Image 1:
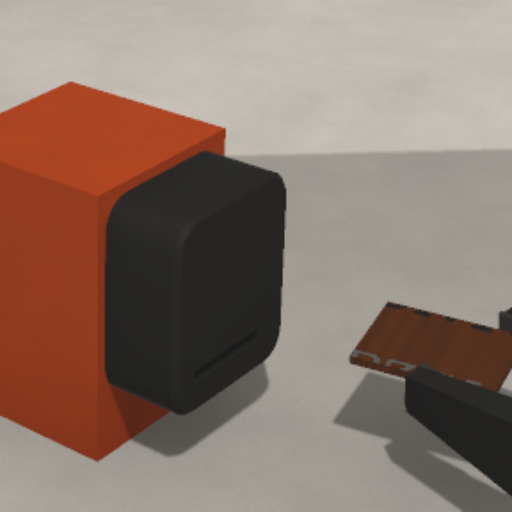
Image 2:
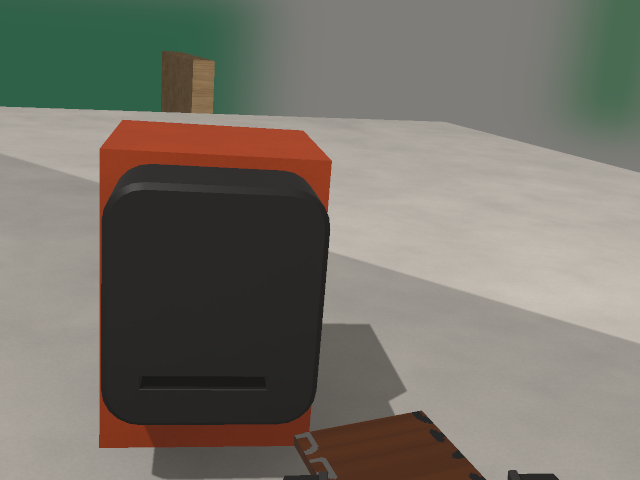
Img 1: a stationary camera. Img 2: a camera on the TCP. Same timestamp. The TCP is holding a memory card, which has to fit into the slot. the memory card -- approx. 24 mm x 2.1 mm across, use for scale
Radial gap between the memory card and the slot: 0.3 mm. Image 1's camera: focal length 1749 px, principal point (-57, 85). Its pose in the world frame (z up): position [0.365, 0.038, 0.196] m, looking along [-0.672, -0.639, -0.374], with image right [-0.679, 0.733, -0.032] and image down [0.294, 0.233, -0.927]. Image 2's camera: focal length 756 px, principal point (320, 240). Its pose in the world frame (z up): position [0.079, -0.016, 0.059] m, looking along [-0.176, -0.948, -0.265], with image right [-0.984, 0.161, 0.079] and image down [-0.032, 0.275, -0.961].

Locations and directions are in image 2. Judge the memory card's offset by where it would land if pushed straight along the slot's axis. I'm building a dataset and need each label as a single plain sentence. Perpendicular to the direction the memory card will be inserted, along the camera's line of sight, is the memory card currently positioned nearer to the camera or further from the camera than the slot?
It is positioned further from the camera.

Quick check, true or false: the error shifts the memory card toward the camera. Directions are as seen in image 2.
False

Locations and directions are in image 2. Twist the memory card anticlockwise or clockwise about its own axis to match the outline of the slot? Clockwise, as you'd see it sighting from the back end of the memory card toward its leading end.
clockwise

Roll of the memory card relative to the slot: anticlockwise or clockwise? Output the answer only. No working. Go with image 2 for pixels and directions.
anticlockwise

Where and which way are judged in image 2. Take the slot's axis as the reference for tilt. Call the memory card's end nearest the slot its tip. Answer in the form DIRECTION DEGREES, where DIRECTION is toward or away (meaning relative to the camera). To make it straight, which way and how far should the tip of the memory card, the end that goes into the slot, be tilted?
away 3

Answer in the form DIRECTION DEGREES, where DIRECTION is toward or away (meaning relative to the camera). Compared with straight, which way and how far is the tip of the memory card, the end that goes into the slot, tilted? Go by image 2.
toward 3

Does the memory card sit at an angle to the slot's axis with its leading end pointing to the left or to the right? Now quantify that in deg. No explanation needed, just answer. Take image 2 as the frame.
left, 10 degrees

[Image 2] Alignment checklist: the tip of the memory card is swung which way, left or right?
left
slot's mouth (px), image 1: (227, 354)
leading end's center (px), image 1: (368, 331)
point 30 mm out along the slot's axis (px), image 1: (344, 401)
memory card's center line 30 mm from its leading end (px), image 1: (500, 366)
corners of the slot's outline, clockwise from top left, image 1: (195, 371), (258, 328), (258, 338), (195, 381)
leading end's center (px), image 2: (359, 426)
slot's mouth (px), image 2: (204, 383)
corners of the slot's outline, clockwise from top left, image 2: (139, 376), (267, 377), (266, 389), (139, 389)
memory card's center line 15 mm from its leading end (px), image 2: (394, 474)
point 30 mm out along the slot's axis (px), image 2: (205, 469)
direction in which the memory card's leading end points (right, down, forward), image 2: [-0.33, -0.28, 0.90]
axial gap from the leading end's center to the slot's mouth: 20.0 mm
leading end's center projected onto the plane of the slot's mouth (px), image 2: (339, 376)
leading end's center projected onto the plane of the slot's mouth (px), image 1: (293, 303)
